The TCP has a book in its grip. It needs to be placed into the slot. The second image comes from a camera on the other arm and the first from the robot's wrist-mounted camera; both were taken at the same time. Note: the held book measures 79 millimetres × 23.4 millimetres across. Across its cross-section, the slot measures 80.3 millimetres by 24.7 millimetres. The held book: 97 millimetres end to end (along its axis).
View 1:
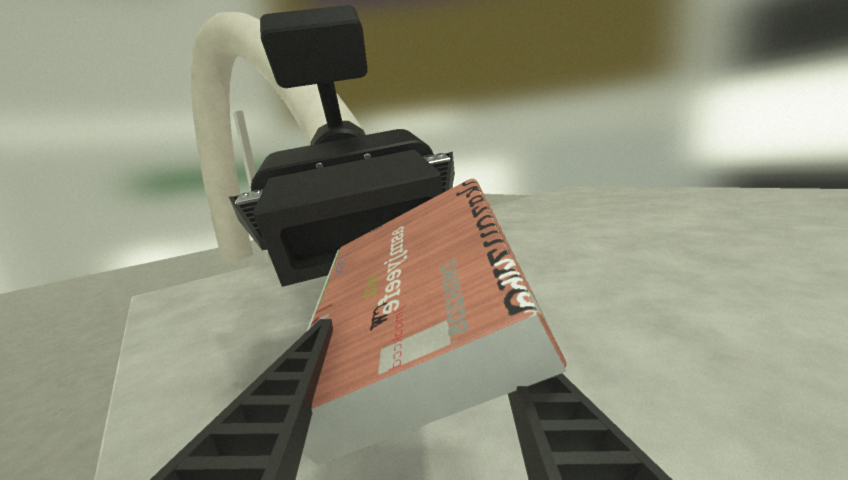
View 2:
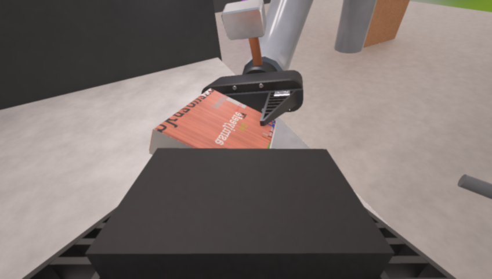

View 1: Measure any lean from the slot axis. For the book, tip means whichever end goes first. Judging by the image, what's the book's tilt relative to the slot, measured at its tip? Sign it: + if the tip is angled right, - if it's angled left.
13°

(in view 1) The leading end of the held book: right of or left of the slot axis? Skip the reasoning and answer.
right

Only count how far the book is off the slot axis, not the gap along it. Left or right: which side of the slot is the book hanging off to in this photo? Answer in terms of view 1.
right

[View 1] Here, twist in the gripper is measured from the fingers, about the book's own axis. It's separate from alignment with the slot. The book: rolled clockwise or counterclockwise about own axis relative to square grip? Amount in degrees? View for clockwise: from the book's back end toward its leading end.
30 deg counterclockwise

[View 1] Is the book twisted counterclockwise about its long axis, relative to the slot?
yes

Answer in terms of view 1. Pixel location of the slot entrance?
[363, 233]

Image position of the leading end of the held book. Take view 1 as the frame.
[414, 232]

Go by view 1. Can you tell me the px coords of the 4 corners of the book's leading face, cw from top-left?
[338, 249], [474, 177], [493, 213], [361, 279]

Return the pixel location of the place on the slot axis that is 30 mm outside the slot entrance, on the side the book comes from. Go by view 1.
[370, 260]

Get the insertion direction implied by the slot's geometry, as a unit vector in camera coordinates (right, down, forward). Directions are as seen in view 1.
[-0.25, -0.43, 0.87]

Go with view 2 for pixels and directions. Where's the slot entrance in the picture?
[240, 179]

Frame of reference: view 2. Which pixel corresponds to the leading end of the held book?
[203, 166]

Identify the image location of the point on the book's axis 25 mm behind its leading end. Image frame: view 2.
[216, 147]

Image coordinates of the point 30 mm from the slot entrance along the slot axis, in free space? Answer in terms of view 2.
[240, 152]

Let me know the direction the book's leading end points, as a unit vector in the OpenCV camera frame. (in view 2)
[-0.22, 0.48, -0.85]

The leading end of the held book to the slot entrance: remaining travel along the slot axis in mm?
12.3 mm

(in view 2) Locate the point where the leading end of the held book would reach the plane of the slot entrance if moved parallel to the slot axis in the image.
[199, 179]

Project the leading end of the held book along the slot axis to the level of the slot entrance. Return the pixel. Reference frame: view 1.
[409, 222]
